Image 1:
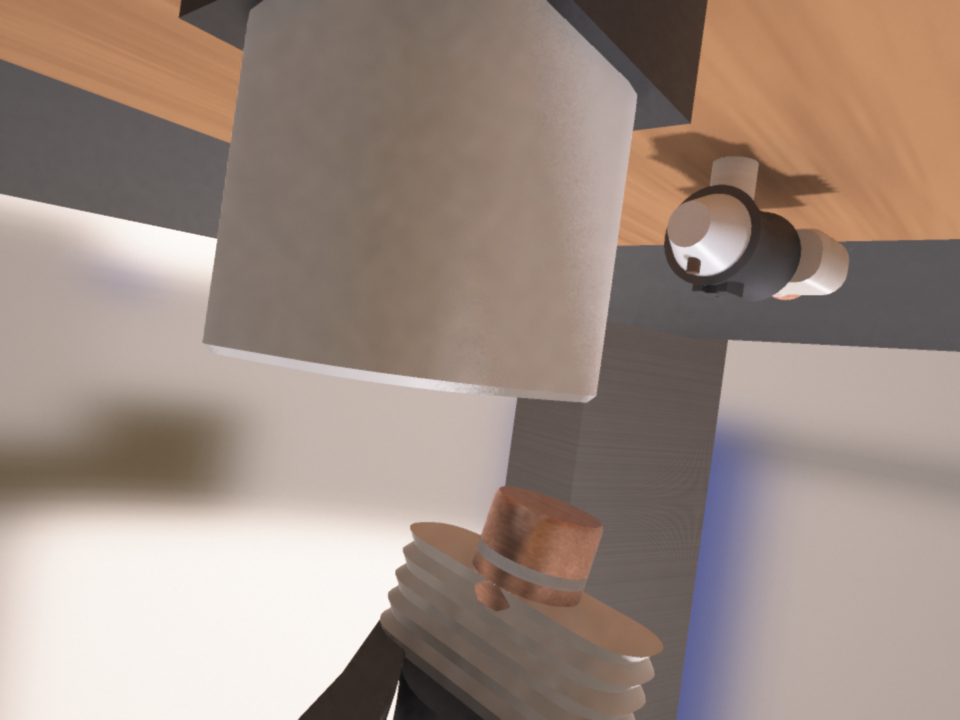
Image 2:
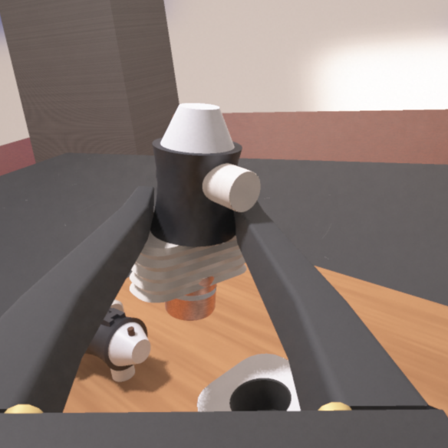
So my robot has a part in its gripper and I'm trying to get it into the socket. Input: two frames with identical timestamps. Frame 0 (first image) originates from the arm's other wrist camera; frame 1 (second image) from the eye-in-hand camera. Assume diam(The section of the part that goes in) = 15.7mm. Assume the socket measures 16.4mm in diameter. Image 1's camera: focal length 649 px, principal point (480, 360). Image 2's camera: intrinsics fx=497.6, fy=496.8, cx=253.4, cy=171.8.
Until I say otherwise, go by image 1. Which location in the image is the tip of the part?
(550, 505)
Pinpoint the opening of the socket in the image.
(422, 379)
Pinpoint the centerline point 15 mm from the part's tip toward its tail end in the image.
(516, 608)
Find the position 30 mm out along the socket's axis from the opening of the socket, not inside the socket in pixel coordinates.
(380, 681)
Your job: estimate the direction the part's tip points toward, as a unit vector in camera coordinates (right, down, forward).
[0.32, -0.95, 0.00]
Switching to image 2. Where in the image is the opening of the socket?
(260, 399)
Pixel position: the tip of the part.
(190, 307)
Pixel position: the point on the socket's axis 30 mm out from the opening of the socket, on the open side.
(248, 303)
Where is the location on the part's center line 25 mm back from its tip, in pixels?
(193, 233)
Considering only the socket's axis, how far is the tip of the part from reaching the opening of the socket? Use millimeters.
16 mm
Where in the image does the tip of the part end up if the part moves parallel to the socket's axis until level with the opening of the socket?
(197, 350)
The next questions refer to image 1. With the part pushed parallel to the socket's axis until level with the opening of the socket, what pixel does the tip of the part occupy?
(565, 392)
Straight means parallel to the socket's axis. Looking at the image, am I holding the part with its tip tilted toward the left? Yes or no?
No
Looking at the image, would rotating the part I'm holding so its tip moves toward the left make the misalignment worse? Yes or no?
No
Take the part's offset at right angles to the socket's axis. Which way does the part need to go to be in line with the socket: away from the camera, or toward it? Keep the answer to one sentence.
It needs to go toward the camera.
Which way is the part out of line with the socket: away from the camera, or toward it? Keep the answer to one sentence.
It is out of line away from the camera.
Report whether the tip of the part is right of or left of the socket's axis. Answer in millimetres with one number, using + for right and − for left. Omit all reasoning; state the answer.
17
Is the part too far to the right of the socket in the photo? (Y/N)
Y
